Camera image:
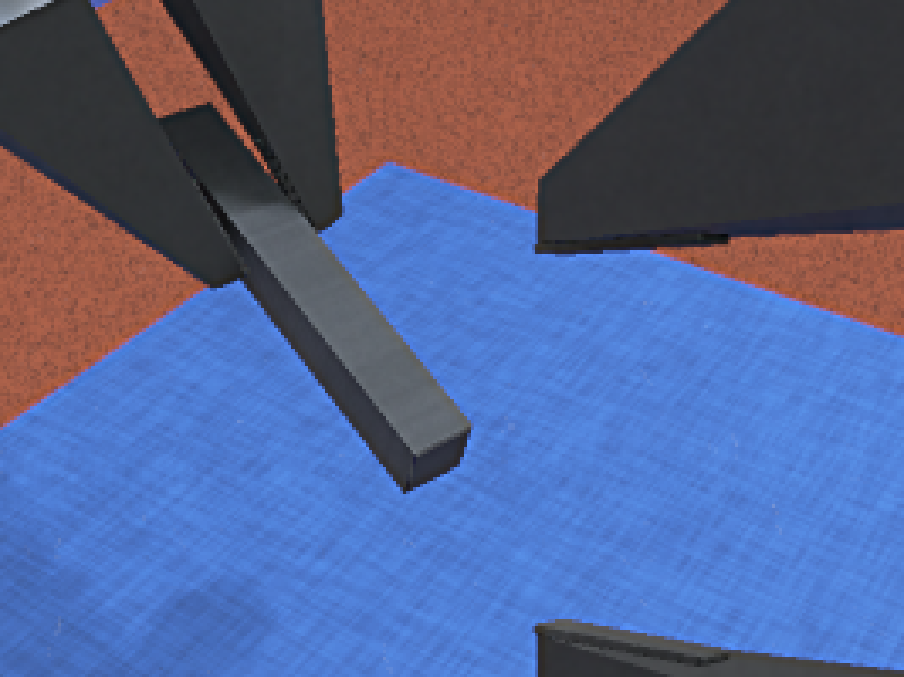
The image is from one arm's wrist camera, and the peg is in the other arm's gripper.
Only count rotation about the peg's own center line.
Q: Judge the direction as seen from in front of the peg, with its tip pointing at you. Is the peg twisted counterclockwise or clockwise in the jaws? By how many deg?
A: clockwise, 15°
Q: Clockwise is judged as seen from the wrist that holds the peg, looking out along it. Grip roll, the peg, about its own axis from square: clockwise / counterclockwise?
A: counterclockwise
